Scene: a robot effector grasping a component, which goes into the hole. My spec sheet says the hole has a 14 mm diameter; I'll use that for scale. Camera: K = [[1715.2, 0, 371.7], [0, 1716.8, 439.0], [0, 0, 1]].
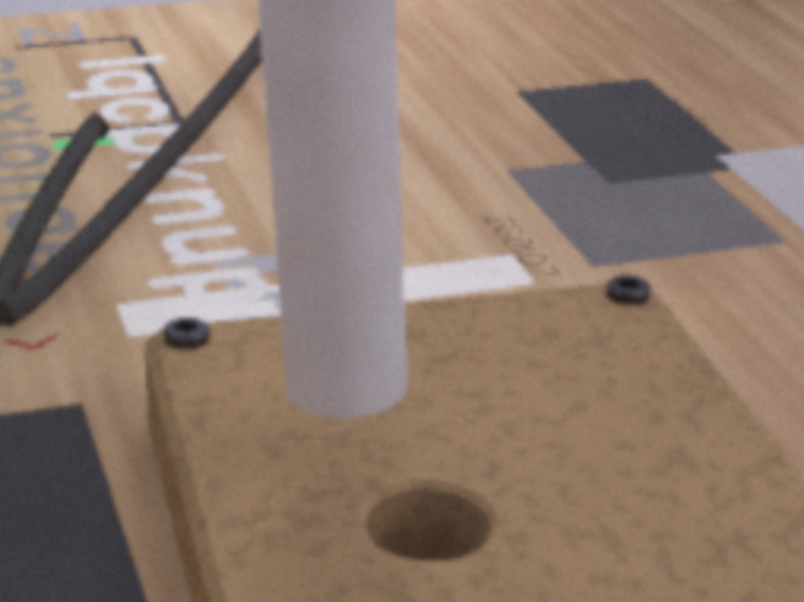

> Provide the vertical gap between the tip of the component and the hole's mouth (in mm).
11 mm

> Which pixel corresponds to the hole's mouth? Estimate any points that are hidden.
(428, 519)

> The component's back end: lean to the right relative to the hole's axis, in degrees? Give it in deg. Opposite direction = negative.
-4

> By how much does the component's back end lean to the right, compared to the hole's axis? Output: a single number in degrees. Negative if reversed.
-4

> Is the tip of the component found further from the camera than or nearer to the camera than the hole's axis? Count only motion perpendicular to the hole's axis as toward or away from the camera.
Further

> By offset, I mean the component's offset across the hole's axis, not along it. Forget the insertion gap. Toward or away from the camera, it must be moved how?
Toward the camera

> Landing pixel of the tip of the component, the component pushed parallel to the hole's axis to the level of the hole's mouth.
(345, 465)

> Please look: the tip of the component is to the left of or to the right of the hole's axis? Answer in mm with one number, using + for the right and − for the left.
-10

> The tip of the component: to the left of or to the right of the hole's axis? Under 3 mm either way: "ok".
Left

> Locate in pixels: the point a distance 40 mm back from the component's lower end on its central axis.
(328, 41)

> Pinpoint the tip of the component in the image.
(346, 387)
